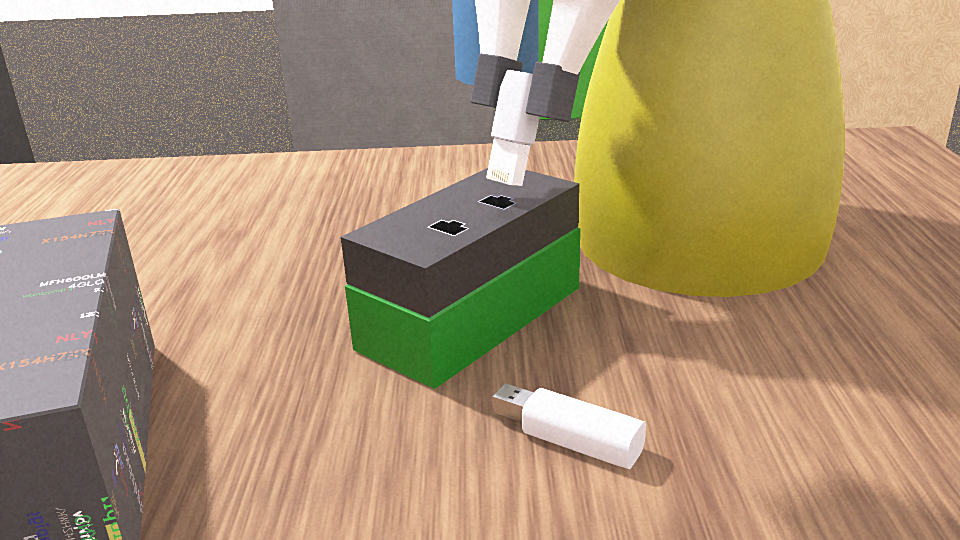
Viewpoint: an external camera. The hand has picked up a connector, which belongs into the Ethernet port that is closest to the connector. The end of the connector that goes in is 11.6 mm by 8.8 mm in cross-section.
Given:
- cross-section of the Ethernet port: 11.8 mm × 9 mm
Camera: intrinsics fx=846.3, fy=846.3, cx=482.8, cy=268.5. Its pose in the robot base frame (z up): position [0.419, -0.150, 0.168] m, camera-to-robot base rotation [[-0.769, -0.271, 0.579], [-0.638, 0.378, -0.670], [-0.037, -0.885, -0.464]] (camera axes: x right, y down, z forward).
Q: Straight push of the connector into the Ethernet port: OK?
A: No. Tilt the connector's top 13 degrees to the left and 17 degrees toward the viewer, pivoting on its tip. Shift the connector 2.7 mm to the left and 0.6 mm toward the viewer. Then guide it straight in.
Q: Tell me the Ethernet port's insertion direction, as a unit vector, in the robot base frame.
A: [0.00, 0.00, -1.00]
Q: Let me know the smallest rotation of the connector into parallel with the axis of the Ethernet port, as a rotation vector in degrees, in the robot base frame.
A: [-21, 0, 0]
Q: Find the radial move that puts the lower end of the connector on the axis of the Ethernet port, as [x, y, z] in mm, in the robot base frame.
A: [1.7, 2.1, 0.0]
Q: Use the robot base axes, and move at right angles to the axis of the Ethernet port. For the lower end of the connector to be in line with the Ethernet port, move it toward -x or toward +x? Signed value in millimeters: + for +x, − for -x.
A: 1.7
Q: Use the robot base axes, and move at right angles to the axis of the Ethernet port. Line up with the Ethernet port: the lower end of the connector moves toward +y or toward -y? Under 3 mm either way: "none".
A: none
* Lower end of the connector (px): (504, 182)
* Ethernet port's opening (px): (497, 202)
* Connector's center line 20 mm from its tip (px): (515, 127)
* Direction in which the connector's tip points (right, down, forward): [-0.19, 0.96, 0.18]
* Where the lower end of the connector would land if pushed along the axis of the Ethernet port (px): (504, 201)
